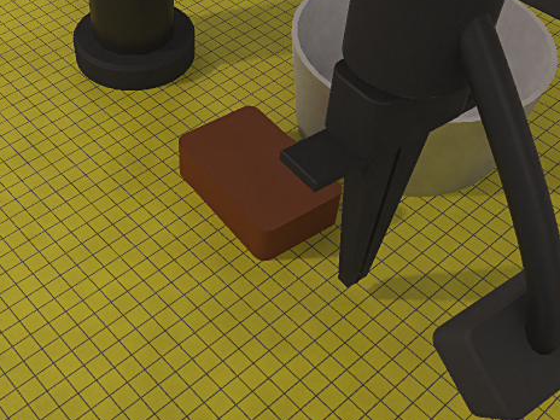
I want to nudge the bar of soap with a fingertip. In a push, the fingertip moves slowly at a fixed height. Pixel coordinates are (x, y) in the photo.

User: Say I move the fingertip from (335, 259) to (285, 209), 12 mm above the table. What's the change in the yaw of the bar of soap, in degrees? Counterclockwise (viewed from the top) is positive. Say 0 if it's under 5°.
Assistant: 0
